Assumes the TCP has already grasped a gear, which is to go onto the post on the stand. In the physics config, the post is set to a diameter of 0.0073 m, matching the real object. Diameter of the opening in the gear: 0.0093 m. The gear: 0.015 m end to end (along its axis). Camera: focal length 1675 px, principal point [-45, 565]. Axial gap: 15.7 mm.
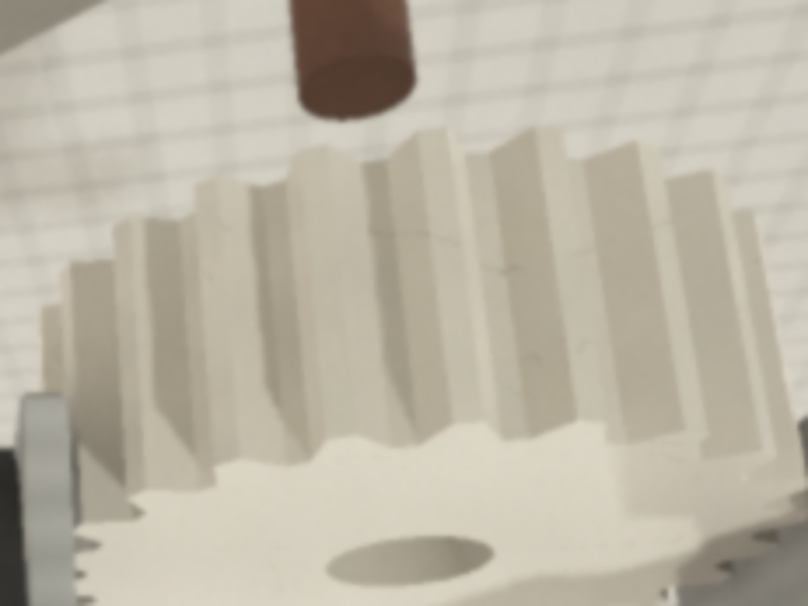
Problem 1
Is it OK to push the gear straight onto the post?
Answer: Yes. It's lined up and straight, so guide it straight on.

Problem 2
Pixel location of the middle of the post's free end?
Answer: [356, 89]

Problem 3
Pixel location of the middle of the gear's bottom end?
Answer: [382, 318]

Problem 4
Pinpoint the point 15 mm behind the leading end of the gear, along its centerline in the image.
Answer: [408, 558]

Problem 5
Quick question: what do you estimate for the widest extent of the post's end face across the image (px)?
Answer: 122 px

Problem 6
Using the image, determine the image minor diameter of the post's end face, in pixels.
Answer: 65 px

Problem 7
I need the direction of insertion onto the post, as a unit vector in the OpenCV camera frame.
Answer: [-0.02, -0.95, 0.31]

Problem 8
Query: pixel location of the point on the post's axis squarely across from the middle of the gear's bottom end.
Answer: [382, 318]

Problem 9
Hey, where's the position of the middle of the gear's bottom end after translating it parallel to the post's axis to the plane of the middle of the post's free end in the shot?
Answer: [356, 89]

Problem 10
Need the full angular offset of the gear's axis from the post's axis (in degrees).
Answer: 0 degrees
